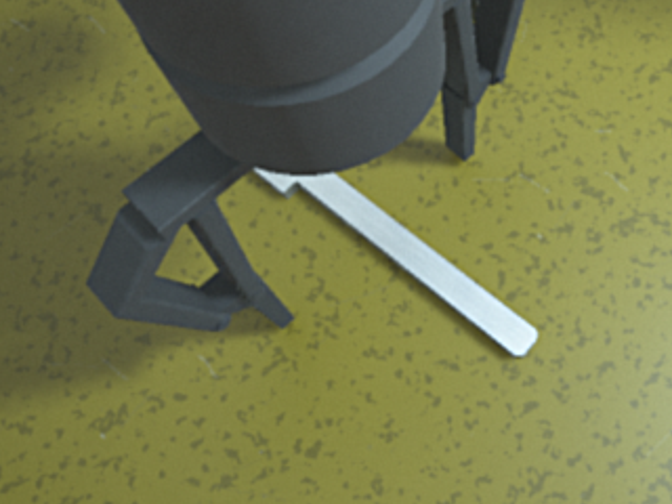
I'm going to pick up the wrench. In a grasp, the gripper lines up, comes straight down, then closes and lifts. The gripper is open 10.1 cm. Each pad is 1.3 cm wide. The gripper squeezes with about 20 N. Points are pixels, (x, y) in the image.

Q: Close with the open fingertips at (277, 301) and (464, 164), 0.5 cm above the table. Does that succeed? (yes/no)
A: yes
